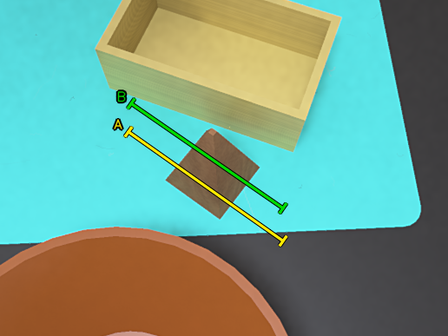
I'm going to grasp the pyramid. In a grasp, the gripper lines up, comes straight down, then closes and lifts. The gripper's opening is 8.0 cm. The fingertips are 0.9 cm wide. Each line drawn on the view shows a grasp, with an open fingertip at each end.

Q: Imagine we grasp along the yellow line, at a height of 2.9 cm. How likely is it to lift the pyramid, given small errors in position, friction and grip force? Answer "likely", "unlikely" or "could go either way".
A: unlikely
